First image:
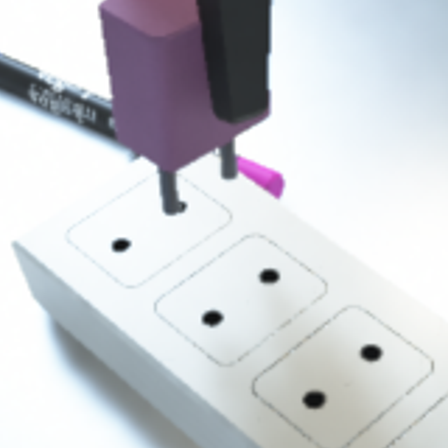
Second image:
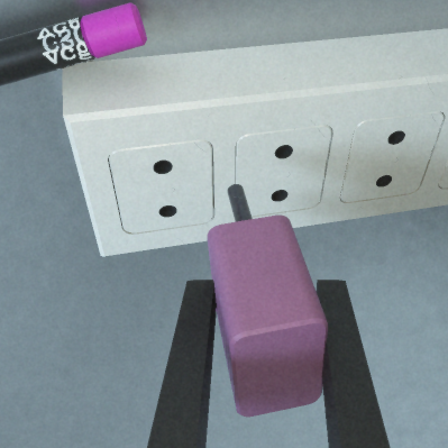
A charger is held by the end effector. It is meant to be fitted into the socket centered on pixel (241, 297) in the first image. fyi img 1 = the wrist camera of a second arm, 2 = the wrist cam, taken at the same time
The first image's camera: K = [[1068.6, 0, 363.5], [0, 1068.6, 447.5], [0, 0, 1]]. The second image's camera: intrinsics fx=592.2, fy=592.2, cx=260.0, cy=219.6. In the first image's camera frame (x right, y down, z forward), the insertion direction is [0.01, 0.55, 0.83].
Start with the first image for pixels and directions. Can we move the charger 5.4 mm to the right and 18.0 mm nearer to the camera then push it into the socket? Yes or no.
No. Tilt the charger's tail end 5° to the left and 4° nearer to the camera, pivoting on its tip. Turn it 2° clockwise, as seen from its tail end. Then make that move, and guide it straight in.
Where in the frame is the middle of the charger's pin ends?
(200, 194)
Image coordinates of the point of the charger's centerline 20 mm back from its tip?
(195, 123)
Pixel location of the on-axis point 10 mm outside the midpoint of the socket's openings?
(236, 269)
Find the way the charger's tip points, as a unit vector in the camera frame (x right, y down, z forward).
[-0.05, 0.62, 0.78]
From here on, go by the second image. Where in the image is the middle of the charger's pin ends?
(236, 215)
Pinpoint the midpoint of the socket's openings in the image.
(281, 174)
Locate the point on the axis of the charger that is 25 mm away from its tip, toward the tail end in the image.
(255, 283)
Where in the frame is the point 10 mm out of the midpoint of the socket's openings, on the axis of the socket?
(289, 198)
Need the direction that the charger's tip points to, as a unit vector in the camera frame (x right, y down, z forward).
[-0.21, -0.67, 0.71]
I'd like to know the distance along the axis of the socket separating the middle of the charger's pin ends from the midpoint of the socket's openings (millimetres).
18.6 mm
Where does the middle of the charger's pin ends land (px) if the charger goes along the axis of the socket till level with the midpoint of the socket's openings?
(224, 168)
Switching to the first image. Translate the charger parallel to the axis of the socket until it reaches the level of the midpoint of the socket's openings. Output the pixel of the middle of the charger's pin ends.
(210, 248)
